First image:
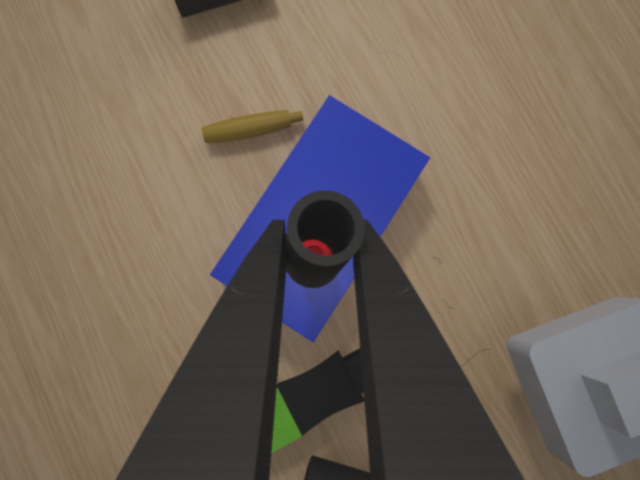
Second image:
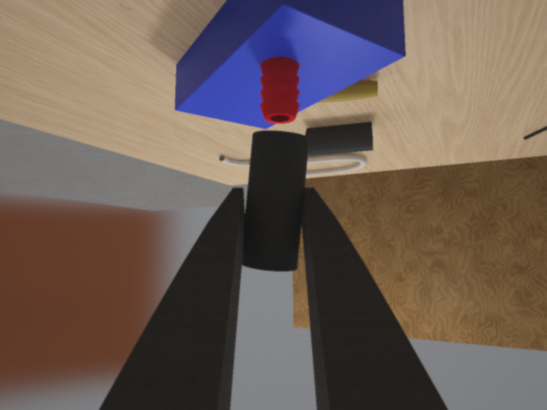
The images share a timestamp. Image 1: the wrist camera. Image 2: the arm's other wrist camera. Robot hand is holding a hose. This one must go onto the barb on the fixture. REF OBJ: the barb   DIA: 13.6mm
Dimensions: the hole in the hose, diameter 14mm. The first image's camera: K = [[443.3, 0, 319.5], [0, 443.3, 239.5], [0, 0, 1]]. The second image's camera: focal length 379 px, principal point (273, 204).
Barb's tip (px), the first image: (313, 254)
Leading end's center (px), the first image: (312, 260)
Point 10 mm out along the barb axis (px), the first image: (313, 253)
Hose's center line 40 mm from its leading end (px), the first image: (324, 230)
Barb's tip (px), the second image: (279, 118)
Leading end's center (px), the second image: (281, 136)
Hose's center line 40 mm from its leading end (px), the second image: (269, 256)
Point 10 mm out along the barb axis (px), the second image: (279, 147)
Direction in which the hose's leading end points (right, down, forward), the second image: [0.09, -1.00, -0.01]
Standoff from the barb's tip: 6.8 mm
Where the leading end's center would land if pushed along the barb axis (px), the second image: (280, 116)
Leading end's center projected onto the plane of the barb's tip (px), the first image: (312, 261)
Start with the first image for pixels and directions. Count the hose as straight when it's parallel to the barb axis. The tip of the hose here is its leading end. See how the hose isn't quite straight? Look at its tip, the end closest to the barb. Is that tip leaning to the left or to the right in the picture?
Left
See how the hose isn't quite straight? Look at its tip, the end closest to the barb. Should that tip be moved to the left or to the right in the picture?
Right
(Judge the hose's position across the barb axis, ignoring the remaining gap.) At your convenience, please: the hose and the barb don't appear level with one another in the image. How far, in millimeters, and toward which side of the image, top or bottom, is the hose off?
Toward the bottom, 2.2 mm
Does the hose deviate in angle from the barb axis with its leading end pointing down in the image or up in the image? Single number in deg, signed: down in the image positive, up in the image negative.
8
